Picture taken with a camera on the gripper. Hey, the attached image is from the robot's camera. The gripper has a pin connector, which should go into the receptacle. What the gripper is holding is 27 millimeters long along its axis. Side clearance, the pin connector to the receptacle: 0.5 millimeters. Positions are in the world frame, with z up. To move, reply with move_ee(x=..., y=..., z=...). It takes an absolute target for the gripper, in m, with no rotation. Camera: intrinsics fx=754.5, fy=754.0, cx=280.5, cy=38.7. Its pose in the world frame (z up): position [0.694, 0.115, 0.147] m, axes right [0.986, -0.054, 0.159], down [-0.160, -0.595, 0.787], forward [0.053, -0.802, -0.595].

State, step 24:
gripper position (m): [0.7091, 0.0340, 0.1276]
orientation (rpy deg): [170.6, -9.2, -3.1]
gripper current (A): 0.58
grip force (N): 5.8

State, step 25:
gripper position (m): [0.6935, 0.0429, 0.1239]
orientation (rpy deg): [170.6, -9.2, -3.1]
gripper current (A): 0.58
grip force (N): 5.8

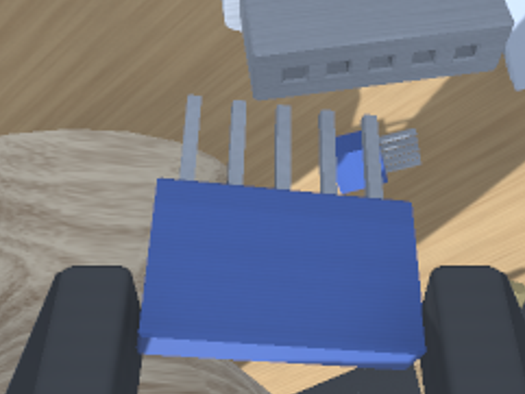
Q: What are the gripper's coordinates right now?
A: [0.6935, 0.0429, 0.1239]
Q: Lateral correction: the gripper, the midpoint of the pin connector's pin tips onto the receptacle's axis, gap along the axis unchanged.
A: move_ee(x=0.7056, y=0.0448, z=0.1239)
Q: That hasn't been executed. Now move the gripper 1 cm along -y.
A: move_ee(x=0.6935, y=0.0329, z=0.1239)
